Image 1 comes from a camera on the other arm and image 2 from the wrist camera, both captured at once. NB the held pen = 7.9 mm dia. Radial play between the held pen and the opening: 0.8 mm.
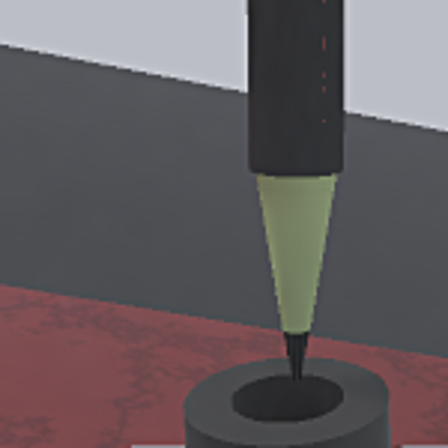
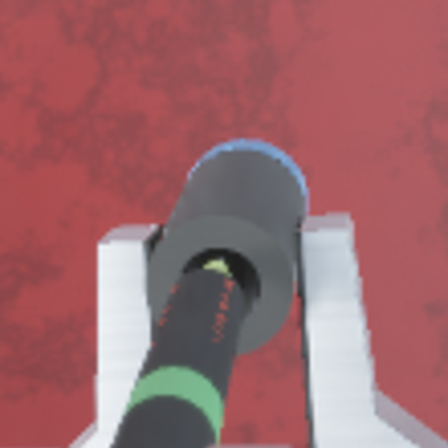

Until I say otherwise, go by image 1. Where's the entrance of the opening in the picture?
(287, 397)
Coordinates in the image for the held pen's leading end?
(296, 379)
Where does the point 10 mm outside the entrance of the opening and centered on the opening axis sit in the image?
(282, 285)
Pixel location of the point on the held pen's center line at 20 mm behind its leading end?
(296, 153)
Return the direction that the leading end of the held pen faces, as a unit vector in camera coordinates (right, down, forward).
[-0.03, 0.98, 0.22]
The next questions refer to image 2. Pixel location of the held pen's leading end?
(219, 260)
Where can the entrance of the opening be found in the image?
(219, 287)
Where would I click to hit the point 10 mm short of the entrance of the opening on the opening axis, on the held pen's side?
(210, 316)
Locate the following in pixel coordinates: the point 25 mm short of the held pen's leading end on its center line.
(201, 322)
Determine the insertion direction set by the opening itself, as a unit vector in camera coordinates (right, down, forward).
[0.01, -0.22, 0.98]
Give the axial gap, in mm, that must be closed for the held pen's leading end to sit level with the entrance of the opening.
0.2 mm
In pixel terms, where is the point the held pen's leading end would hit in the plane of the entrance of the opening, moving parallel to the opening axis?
(219, 260)
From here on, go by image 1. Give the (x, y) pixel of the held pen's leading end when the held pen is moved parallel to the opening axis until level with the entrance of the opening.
(296, 381)
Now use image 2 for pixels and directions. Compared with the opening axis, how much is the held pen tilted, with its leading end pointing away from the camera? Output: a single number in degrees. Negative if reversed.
4
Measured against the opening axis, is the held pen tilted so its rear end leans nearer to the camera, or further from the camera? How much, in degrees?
4° nearer
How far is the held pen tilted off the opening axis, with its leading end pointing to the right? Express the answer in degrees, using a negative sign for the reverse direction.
0
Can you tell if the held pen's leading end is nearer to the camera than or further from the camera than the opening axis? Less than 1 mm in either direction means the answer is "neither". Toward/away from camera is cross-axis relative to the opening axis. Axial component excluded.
Nearer
